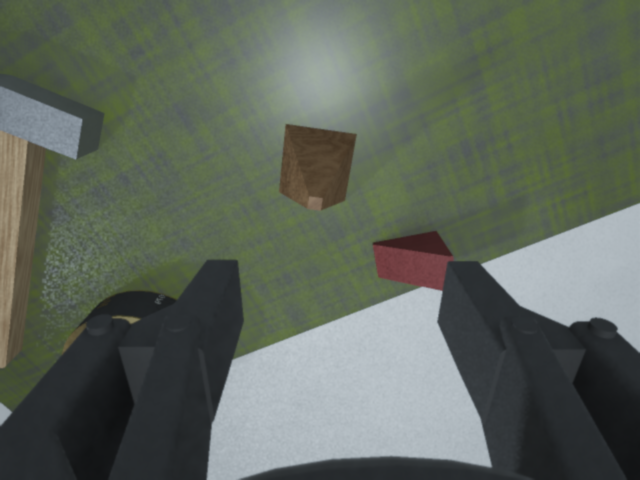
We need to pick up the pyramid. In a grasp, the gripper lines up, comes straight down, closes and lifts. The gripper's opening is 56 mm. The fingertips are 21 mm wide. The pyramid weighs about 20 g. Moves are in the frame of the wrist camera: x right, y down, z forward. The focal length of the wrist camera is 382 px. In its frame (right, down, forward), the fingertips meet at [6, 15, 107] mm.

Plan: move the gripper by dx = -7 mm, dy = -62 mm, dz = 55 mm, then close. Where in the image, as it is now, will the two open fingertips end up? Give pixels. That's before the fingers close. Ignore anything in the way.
[251, 128] and [383, 129]

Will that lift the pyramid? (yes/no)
no

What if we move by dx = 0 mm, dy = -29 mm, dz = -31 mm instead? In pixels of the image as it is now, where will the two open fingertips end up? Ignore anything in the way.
[208, 166] and [491, 168]

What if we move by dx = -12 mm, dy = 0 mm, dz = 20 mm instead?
[215, 284] and [385, 285]
